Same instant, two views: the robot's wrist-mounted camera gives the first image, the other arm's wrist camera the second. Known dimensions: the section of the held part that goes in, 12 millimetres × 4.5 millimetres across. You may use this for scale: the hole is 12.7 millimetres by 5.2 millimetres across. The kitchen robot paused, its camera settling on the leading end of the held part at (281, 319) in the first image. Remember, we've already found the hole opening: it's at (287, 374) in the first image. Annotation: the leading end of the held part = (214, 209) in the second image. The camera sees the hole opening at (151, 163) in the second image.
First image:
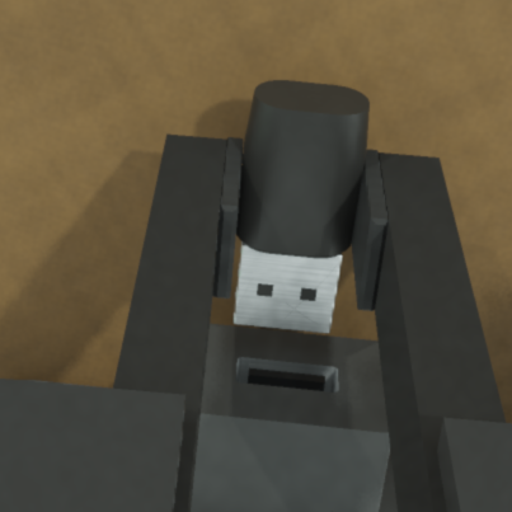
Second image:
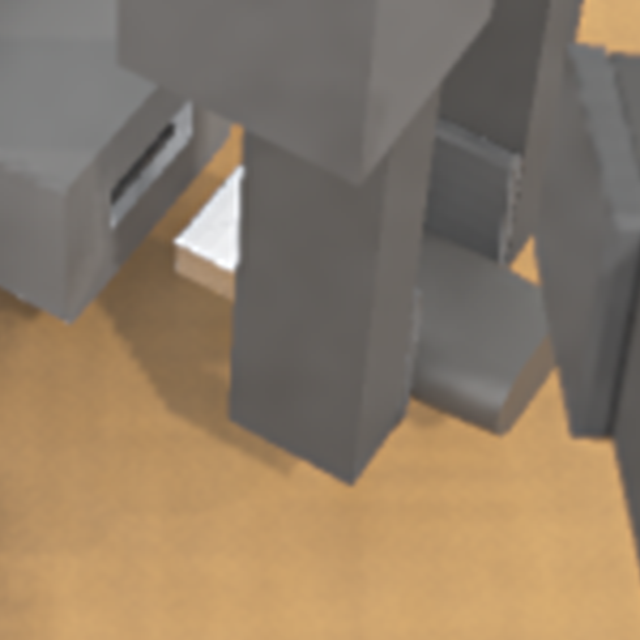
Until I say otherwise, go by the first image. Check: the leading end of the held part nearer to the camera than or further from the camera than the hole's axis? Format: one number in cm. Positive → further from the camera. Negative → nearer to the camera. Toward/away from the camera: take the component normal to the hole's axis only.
+0.38
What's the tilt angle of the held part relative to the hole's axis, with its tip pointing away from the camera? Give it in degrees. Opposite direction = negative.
+1.5
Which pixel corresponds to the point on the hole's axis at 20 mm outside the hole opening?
(305, 237)
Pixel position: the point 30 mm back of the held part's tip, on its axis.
(311, 104)
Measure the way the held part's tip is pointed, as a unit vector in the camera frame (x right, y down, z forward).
[-0.09, 0.86, 0.50]
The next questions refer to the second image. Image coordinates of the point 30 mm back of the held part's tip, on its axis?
(526, 366)
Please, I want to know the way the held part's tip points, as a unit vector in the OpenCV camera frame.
[-0.82, -0.41, 0.41]
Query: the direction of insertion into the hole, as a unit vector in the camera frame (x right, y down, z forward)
[-0.82, -0.42, 0.39]
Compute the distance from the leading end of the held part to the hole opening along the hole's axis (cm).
0.55 cm
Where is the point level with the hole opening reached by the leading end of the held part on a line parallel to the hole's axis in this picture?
(160, 182)
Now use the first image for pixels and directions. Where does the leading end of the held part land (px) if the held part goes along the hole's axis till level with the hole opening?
(277, 354)
